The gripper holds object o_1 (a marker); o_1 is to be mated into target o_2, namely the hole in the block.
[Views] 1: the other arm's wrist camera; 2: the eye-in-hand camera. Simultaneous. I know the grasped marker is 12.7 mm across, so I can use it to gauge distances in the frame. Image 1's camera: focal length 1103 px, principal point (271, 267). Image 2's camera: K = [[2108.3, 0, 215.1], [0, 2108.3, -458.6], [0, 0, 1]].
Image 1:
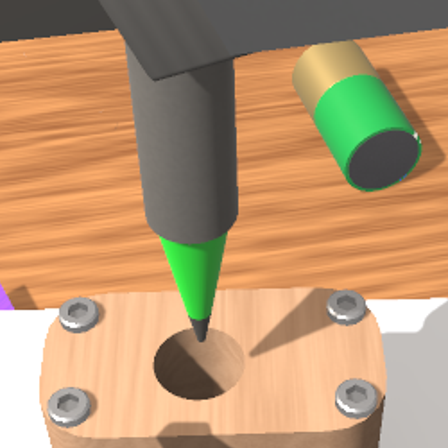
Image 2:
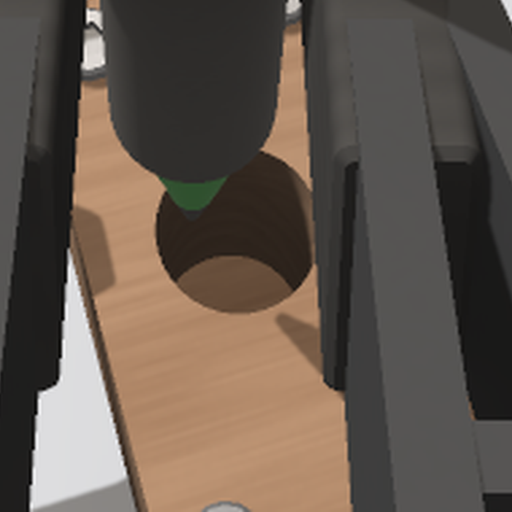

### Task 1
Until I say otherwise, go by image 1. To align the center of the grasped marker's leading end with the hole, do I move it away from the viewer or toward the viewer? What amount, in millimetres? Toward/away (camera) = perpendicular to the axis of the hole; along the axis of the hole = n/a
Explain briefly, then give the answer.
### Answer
Image 1: lower end at (201, 339), hole at (199, 362)
Image 2: lower end at (192, 213), hole at (238, 228)
Let g be the gap along the axis, d the offset away from image 1's camera, and s the offset to the right in image 1
s ≈ 0.7 mm
In image 1 it looks 3.6 mm out along the axis: 0.61 g + 0.79 d = 3.6
In image 2 it looks -4.0 mm across the axis (right is positive): 0.91 d + 0.42 s = -4.0
Solving: g = 12.0 mm, d = -4.7 mm
Answer: Away, 4.7 mm
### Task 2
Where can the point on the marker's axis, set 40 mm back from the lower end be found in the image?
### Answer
(186, 143)
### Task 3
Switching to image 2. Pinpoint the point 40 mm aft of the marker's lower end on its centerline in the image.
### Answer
(193, 39)
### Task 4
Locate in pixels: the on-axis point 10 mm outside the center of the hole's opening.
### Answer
(240, 194)
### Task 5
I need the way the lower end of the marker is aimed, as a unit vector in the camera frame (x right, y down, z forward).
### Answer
[-0.01, 0.57, 0.82]
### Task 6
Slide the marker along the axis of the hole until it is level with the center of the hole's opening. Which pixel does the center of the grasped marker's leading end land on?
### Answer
(192, 253)
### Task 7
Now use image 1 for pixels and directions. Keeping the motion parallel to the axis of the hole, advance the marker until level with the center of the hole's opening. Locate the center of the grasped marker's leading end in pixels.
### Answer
(204, 385)
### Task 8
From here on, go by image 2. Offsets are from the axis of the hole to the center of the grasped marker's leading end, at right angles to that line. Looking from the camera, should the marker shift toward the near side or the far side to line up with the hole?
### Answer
Far side
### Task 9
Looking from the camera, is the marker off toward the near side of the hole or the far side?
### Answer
Near side
